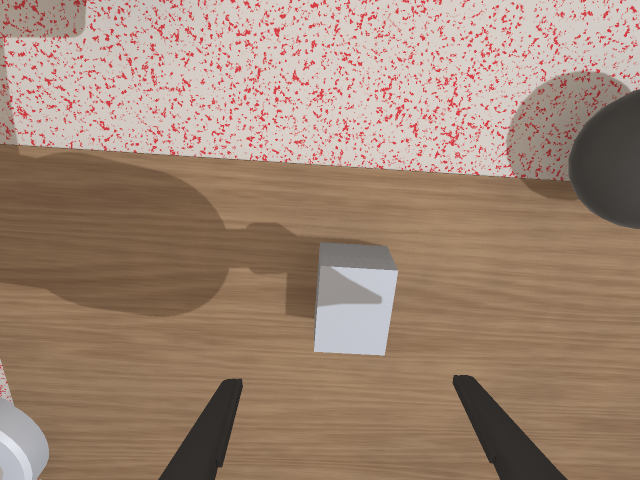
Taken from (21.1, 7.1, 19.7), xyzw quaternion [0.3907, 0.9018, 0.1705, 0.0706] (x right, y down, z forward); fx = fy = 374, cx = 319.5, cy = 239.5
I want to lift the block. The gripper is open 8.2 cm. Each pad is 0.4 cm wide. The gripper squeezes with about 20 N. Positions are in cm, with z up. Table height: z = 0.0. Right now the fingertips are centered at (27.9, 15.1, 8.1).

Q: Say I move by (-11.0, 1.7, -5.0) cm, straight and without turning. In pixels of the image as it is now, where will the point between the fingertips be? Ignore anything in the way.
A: (537, 179)

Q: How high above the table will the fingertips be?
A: 3.1 cm

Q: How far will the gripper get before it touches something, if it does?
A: About 9.6 cm

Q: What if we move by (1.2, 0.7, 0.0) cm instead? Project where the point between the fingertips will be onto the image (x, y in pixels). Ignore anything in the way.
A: (339, 407)

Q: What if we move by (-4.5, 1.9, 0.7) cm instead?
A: (477, 348)

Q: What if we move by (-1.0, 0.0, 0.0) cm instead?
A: (366, 364)

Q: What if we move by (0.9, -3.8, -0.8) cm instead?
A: (261, 324)
